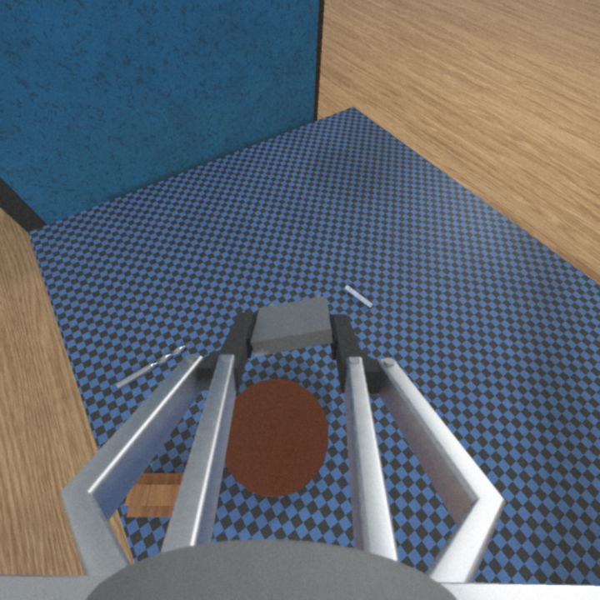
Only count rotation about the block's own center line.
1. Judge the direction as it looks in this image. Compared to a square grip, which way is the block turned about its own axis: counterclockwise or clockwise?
counterclockwise
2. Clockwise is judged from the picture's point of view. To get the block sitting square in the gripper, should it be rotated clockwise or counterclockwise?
clockwise
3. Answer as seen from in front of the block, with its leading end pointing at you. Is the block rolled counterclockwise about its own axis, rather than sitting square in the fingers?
no
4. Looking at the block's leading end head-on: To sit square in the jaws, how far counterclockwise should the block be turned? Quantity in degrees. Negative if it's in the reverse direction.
+13
